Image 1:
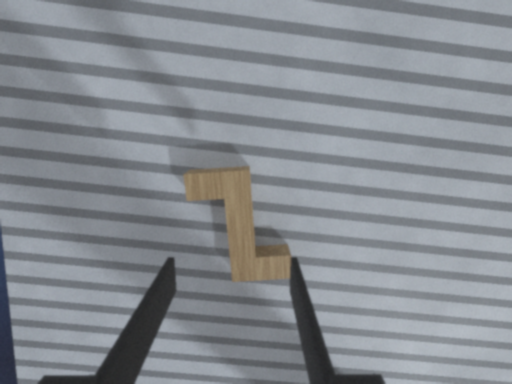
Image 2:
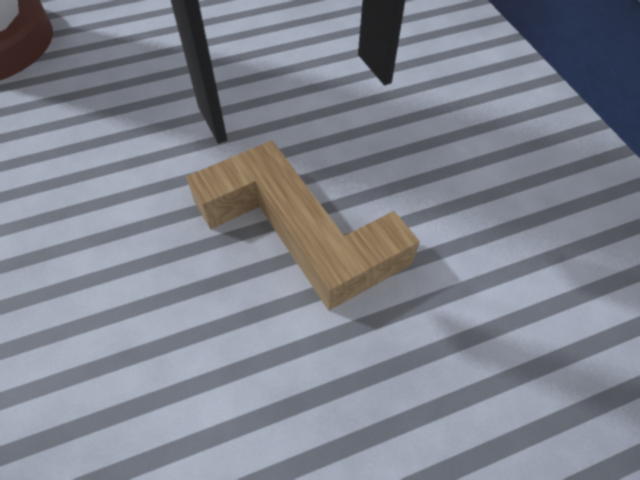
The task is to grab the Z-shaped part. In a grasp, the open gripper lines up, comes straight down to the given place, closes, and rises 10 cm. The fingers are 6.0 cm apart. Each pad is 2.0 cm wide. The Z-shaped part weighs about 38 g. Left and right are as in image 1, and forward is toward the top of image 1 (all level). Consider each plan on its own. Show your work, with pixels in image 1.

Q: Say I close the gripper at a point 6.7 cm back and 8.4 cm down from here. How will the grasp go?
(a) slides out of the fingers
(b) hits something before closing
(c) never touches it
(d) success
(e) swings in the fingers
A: Open fingertips: [206, 292] and [274, 292]
Their height above the table: 0.5 cm
Way in: clear.
Between the pads: nothing. They close 1.0 cm to the side of it.
Answer: c

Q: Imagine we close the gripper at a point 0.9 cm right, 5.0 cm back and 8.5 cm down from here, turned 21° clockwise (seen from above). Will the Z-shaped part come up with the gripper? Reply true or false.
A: Open fingertips: [218, 263] and [283, 286]
Their height above the table: 0.5 cm
Way in: clear.
The fingers overlap it by 1.6 cm from their tips.
They meet a corner or a slope.
That's too steep for friction to hold.
Answer: false

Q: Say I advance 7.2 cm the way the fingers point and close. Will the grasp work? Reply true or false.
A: Open fingertips: [200, 224] and [277, 225]
Their height above the table: 1.7 cm
Way in: clear.
The fingers overlap it by 0.4 cm from their tips.
Width at the pads: 2.0 cm
Once gripped, the pads press on it head-on.
Weight: about 38 g
Center of mass: [240, 224], 0.2 cm horizontally from the middle of where it's gripped
The pads can hold that.
Answer: true

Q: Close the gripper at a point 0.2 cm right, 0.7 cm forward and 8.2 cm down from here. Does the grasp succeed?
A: Open fingertips: [204, 212] and [279, 213]
Their height above the table: 0.8 cm
Way in: clear.
The fingers overlap it by 1.4 cm from their tips.
Width at the pads: 2.0 cm
Once gripped, the pads press on it head-on.
Weight: about 38 g
Center of mass: [240, 224], 0.8 cm horizontally from the middle of where it's gripped
The pads can hold that.
Answer: Yes.

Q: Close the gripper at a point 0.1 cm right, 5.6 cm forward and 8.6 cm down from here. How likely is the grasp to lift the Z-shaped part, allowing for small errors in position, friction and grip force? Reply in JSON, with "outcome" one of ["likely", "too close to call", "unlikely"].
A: Open fingertips: [202, 150] and [279, 150]
Their height above the table: 0.4 cm
Way in: clear.
Between the pads: nothing. They close 0.2 cm to the side of it.
Answer: {"outcome": "unlikely"}
